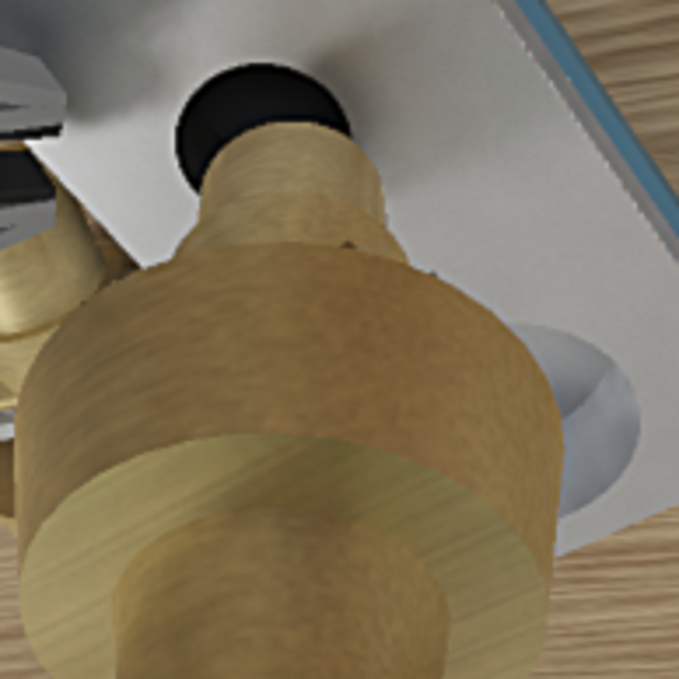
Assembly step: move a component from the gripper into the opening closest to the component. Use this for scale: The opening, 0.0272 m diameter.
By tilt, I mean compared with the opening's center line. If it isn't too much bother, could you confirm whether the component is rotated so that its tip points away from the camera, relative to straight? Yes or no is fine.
No
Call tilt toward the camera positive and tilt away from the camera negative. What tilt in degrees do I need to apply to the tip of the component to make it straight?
-3°
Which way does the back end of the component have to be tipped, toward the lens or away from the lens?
Toward the lens
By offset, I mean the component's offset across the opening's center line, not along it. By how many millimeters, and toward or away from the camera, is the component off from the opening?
2.3 mm away from the camera.
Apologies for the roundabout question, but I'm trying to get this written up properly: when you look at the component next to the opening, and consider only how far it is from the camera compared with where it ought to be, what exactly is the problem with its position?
It's too far from the camera
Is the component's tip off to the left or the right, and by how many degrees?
The left, 2°
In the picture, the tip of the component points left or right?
left
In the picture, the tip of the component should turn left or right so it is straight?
right
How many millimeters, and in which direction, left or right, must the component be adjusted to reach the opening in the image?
5.2 mm, left
